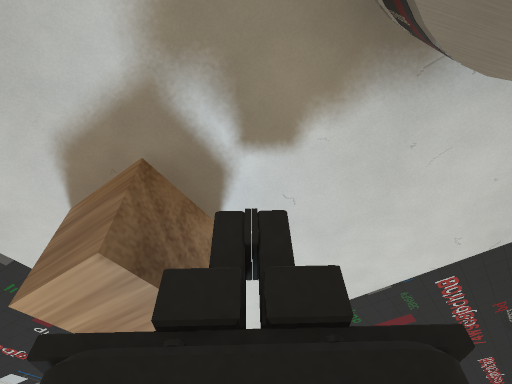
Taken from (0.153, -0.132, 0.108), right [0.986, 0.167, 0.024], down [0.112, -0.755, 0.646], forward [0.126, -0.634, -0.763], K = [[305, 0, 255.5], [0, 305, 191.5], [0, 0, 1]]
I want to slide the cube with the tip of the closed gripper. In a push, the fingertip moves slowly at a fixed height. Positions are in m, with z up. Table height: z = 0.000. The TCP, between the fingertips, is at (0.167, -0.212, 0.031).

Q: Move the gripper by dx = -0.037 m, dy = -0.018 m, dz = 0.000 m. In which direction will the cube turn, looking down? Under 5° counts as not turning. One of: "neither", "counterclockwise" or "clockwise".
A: counterclockwise

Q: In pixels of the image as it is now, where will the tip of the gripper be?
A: (149, 249)

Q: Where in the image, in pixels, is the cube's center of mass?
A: (132, 258)

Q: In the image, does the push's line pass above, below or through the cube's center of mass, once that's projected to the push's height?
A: Above it
